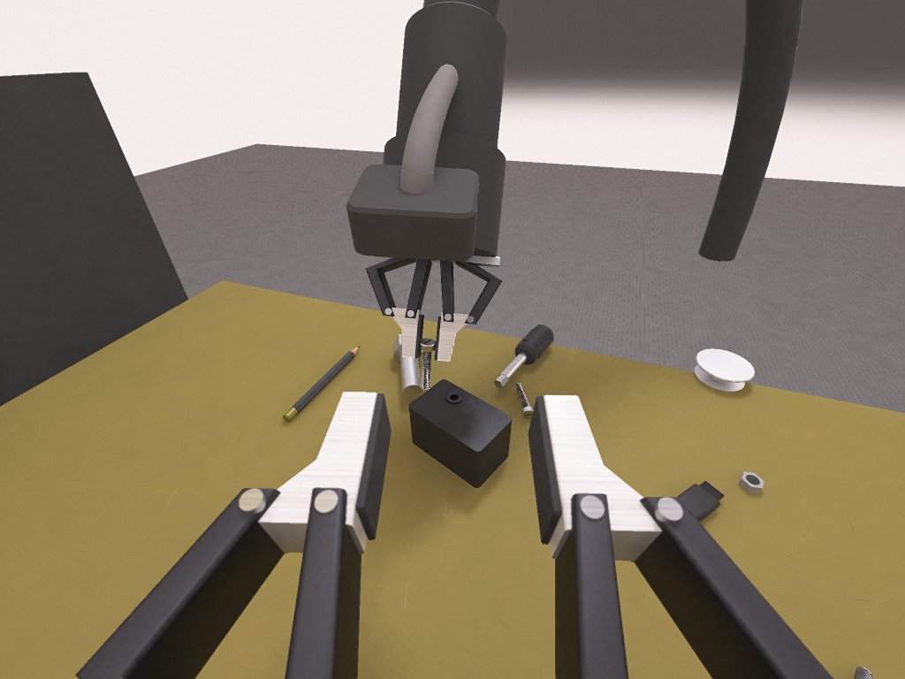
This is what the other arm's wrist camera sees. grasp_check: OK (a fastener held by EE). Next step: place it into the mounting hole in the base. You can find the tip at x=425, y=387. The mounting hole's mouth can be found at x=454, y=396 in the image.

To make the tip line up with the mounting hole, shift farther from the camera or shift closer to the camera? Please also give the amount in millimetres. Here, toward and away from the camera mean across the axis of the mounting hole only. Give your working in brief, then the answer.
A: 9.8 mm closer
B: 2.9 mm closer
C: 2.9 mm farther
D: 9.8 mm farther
Tip at x=425, y=387, mounting hole at x=454, y=396
Gap along the axis ≈ 18.9 mm
Pushed straight in, it lands at x=427, y=406
Its miss has a component of 9.0 px closer to the camera
Scale that way ≈ 0.92 px/mm
Offset = 9.0 / 0.92 = 9.8 mm
=> D
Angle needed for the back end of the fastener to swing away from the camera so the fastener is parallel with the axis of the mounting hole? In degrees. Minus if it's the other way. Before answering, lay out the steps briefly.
Tip at x=425, y=387
30 mm back along its center line: x=427, y=352
If it were straight, that would be at x=423, y=355
The difference has a component of 2.9 px farther from the camera
At about 0.88 px/mm, that's 2.9 / 0.88 = 3.3 mm
Its back end leans asin(3.3 / 30) = 6° that way, so its tip points closer to the camera
=> -6
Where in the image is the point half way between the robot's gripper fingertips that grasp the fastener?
x=427, y=358
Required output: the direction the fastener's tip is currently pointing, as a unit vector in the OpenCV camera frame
[-0.07, 0.87, 0.48]
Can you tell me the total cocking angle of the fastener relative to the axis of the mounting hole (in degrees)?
8
